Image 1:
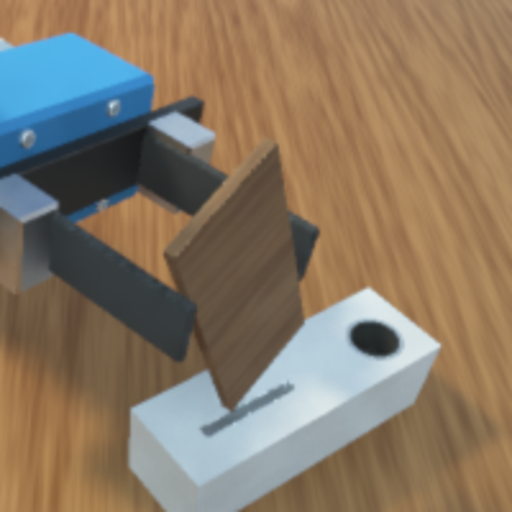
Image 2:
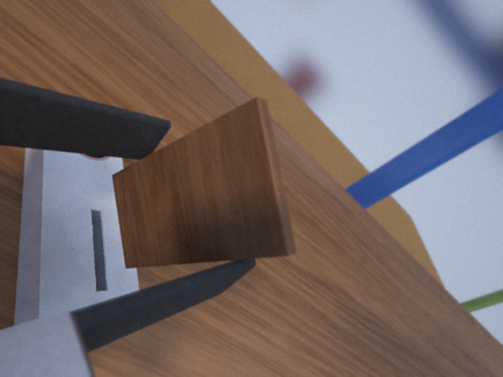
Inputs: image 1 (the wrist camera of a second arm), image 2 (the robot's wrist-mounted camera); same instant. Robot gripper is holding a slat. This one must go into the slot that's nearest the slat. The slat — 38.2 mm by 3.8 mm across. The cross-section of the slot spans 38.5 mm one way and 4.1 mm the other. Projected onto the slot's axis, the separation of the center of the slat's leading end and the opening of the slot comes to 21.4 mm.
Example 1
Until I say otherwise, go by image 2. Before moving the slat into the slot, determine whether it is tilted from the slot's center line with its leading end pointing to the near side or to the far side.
far side
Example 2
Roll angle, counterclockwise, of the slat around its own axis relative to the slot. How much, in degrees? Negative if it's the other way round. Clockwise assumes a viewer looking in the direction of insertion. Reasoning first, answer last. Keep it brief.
Across its leading end, its midline runs from [116, 175] to [129, 267]
Matched to the slot, that would run from [126, 176] to [119, 269]
So it's rolled about 12° counterclockwise
Final answer: +12
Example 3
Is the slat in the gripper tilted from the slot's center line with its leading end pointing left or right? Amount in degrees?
14° left
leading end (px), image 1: [264, 364]
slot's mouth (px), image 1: [248, 407]
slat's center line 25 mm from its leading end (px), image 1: [253, 321]
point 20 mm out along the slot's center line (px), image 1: [257, 367]
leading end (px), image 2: [123, 220]
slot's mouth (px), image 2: [98, 247]
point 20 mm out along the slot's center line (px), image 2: [119, 225]
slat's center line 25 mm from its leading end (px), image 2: [156, 210]
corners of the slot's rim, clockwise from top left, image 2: [91, 209], [100, 210], [107, 289], [96, 290]
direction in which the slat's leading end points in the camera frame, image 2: [-0.75, 0.20, 0.63]
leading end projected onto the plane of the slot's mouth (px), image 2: [100, 244]
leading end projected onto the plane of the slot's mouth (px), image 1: [254, 407]
